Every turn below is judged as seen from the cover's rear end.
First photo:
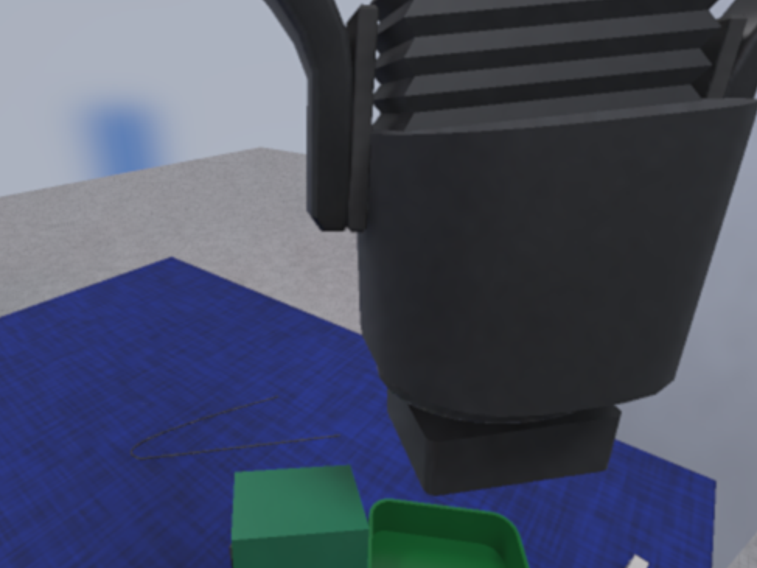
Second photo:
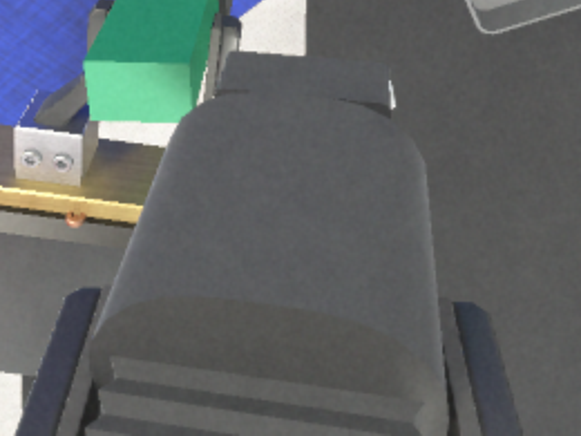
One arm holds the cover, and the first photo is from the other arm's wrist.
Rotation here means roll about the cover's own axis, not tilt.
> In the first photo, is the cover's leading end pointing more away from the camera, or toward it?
Away
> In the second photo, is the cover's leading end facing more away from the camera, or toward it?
Away
